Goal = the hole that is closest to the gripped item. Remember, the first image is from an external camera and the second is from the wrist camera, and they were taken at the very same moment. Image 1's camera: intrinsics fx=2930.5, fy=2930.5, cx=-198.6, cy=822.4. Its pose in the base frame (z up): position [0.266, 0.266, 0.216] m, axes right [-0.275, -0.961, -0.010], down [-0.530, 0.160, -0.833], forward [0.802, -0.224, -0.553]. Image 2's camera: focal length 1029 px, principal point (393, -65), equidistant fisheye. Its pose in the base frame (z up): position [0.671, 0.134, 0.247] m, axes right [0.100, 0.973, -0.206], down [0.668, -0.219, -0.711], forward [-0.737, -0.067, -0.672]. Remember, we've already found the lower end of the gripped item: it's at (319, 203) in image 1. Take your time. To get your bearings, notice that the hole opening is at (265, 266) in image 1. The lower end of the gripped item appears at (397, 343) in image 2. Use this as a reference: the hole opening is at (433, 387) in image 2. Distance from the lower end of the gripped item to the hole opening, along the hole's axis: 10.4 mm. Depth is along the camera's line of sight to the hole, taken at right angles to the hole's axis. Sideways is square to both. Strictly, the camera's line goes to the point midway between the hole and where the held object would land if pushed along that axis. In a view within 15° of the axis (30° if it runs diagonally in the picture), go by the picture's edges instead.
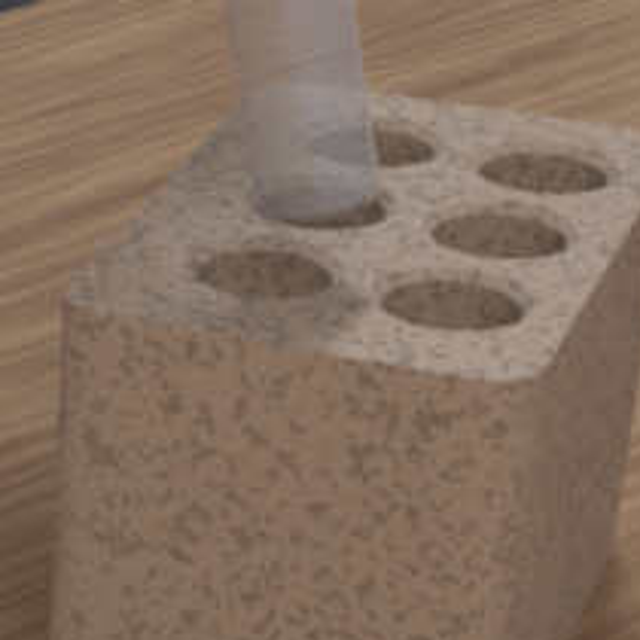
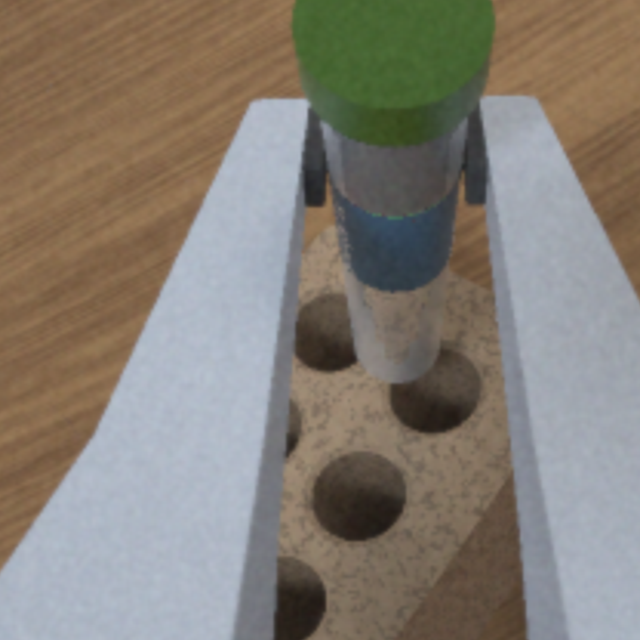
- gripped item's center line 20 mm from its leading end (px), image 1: (295, 49)
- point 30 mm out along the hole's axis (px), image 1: (283, 42)
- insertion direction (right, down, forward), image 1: [0.01, 0.83, 0.55]
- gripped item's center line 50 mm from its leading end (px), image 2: (395, 247)
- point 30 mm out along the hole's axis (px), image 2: (401, 323)
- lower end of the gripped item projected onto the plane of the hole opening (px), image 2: (408, 364)
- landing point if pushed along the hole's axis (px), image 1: (312, 279)

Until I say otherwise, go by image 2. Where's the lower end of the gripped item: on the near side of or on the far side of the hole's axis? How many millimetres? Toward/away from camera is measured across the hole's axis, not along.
far side, 6.8 mm

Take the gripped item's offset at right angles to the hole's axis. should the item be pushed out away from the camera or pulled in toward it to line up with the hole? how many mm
pulled in toward the camera, 6.8 mm

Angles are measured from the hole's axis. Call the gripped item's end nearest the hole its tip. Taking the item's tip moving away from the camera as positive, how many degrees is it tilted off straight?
12°

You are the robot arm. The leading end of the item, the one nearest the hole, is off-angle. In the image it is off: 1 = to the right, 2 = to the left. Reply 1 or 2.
2

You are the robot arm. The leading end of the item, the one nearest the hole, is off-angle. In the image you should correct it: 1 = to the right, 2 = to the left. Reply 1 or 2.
1

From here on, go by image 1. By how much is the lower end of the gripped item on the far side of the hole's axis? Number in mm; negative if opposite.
-3.3
